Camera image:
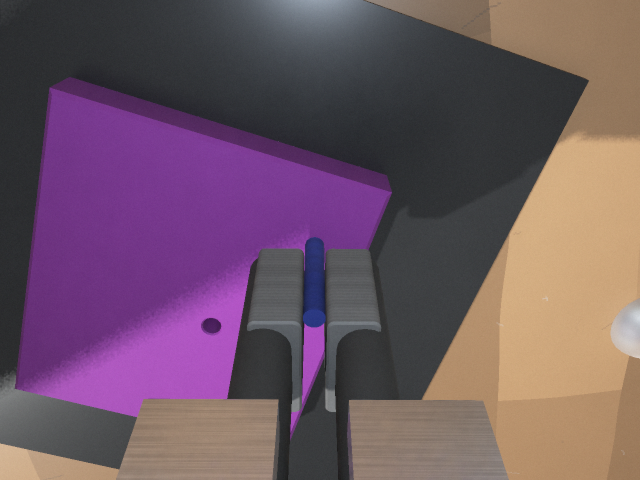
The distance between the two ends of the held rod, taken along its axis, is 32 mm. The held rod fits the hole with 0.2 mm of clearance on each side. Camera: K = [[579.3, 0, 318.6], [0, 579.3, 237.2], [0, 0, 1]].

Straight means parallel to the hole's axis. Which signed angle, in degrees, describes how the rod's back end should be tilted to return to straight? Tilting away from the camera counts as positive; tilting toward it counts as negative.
-3°

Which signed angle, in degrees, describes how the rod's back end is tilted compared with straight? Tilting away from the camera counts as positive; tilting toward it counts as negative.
+3°

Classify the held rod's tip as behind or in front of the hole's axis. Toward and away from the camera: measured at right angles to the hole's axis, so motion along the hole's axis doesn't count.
in front

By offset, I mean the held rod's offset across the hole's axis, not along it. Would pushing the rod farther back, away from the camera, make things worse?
No
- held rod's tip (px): (314, 245)
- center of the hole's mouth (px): (211, 326)
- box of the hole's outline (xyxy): [202, 318, 221, 334]
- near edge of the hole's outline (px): (212, 318)
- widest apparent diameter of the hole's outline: 19 px
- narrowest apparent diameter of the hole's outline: 15 px
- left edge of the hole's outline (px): (202, 325)
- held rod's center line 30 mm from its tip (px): (314, 312)
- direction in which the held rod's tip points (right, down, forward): [0.00, -0.50, 0.86]
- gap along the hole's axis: 1.2 mm
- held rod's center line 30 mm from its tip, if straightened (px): (314, 305)
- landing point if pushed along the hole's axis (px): (314, 243)
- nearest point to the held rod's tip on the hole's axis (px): (211, 329)
